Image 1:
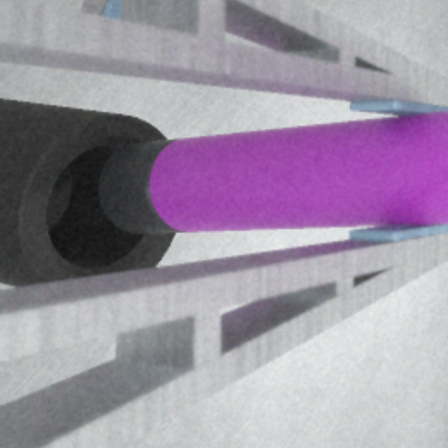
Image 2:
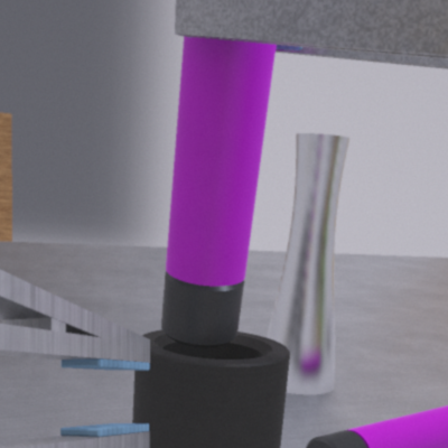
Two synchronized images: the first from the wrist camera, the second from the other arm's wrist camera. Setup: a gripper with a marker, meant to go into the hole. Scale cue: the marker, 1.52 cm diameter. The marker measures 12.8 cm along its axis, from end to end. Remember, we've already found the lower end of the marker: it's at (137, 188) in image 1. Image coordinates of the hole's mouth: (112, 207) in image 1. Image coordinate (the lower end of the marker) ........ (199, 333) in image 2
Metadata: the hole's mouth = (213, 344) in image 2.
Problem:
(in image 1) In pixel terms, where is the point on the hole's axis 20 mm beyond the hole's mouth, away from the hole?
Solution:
(206, 225)
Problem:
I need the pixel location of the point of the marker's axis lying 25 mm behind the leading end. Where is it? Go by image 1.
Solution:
(247, 181)
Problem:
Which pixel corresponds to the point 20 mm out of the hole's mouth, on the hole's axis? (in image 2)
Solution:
(220, 245)
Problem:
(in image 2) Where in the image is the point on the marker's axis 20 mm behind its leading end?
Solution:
(209, 235)
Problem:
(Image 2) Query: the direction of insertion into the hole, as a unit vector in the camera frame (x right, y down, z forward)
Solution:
[-0.08, 0.96, 0.26]
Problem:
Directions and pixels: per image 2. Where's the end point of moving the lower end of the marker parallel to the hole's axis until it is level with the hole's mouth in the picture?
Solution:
(198, 346)
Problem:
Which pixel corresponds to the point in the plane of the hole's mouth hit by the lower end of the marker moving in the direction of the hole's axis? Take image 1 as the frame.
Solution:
(125, 186)
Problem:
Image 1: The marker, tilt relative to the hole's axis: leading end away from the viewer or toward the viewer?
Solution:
away
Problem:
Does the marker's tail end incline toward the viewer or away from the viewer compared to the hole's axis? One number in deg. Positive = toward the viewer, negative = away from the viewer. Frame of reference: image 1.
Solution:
7
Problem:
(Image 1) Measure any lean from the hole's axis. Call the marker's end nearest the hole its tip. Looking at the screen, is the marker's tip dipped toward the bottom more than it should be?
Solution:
Yes
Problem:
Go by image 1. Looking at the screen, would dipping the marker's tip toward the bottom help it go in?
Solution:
No
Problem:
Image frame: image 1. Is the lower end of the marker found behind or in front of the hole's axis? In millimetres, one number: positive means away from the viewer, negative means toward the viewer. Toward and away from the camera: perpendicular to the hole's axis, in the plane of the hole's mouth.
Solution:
1.4
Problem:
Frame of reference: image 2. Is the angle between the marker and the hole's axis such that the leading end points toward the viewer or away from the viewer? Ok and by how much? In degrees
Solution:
11° away
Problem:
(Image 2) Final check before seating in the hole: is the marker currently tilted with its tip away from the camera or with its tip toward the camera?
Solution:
It is tilted with its tip 11° away from the camera.
